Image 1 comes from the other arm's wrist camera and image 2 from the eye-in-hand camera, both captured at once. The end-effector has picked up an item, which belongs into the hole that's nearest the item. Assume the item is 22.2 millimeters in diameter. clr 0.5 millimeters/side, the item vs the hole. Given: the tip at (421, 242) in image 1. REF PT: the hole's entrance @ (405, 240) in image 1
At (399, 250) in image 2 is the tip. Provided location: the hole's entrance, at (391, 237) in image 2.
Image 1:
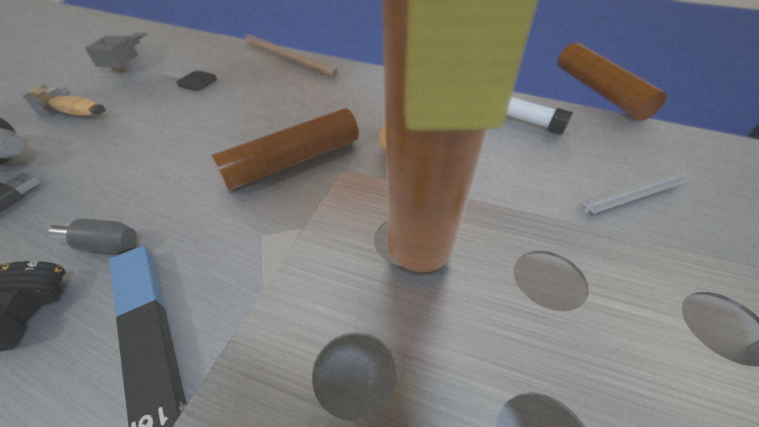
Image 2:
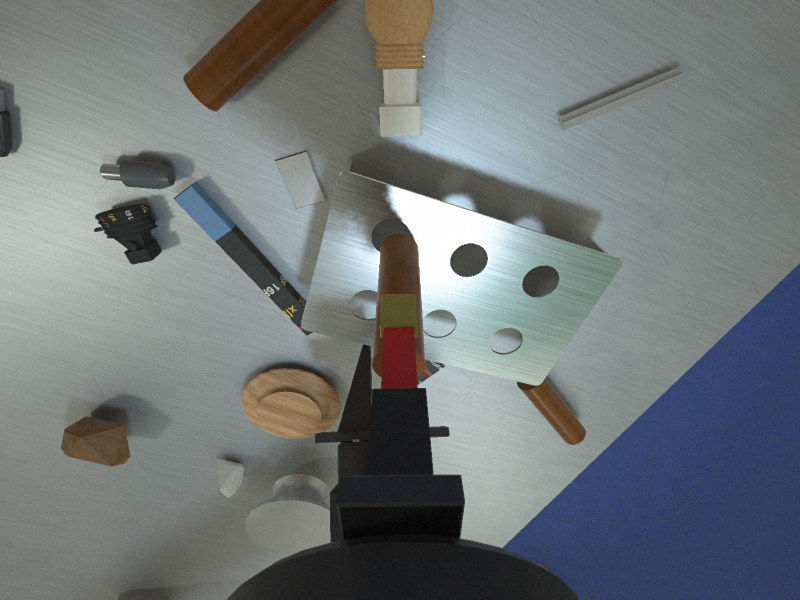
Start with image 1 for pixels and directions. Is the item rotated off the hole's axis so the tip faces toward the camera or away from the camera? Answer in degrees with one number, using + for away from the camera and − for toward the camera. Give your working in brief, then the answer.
If it were straight, the item would be seen about 39° from end-on
It's seen about 31° from end-on
Its tail end leans 39 - 31 = 8° toward the camera, so its tip points away from the camera
Answer: 8
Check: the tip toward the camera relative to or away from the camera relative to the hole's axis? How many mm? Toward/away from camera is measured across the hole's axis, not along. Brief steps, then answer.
Image 1: tip at (421, 242), hole at (405, 240)
Image 2: tip at (399, 250), hole at (391, 237)
Let g be the gap along the axis, d the offset away from image 1's camera, and s the offset to the right in image 1
s ≈ 5.3 mm
In image 1 it looks -0.3 mm out along the axis: 0.63 g + 0.77 d - 0.03 s = -0.3
In image 2 it looks 7.4 mm out along the axis: 0.4 g - 0.91 d + 0.13 s = 7.4
Solving: g = 5.7 mm, d = -4.9 mm
Answer: 4.9 mm toward
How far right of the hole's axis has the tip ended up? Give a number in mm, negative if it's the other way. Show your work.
Tip at (421, 242), hole at (405, 240)
Gap along the axis ≈ 5.7 mm
Pushed straight in, it lands at (419, 252)
Its miss has a component of 15.1 px right
Scale that way ≈ 2.83 px/mm
Offset = 15.1 / 2.83 = 5.3 mm
Answer: 5.3
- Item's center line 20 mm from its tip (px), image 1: (425, 206)
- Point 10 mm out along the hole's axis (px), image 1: (407, 221)
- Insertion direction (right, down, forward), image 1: [0.01, 0.68, 0.73]
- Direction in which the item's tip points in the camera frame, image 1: [0.05, 0.58, 0.82]
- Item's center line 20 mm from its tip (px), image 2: (399, 270)
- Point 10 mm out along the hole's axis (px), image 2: (391, 244)
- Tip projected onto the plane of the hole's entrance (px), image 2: (399, 246)
